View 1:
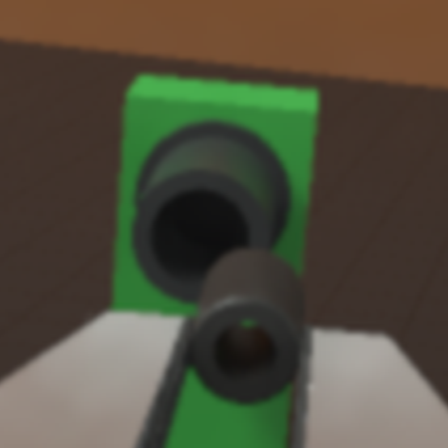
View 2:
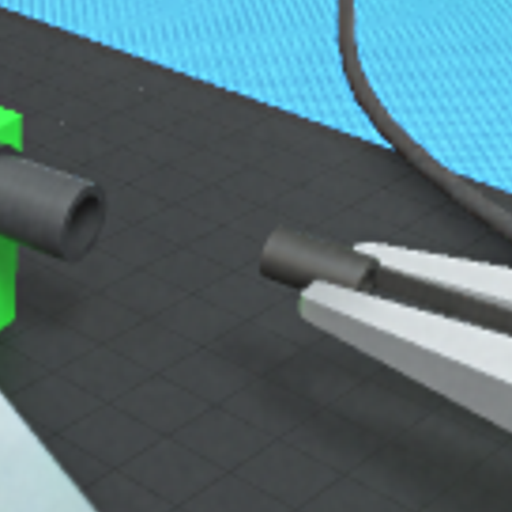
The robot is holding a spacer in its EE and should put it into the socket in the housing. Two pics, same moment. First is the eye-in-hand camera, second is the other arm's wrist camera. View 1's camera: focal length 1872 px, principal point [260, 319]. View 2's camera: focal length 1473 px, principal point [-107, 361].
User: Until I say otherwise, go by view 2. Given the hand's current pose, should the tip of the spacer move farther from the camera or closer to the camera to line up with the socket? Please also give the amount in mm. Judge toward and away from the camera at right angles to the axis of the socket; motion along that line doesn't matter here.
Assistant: 5.1 mm closer
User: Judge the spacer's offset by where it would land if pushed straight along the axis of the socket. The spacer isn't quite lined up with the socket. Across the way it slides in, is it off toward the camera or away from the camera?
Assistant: away
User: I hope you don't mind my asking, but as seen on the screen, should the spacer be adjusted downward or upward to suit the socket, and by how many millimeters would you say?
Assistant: Downward, 7.0 mm
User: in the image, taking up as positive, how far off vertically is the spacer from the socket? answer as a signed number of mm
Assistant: +7.0 mm
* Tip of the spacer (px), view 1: [253, 298]
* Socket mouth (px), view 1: [200, 238]
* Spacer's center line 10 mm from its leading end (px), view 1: [249, 324]
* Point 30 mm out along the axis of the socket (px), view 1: [179, 301]
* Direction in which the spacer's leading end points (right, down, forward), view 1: [0.04, -0.27, 0.96]
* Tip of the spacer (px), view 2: [272, 251]
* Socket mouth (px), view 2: [83, 223]
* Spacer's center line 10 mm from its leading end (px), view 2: [320, 267]
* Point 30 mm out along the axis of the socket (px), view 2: [213, 269]
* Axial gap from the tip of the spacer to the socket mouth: 38.2 mm
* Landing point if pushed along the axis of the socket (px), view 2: [106, 195]
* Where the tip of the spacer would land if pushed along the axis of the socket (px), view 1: [267, 217]
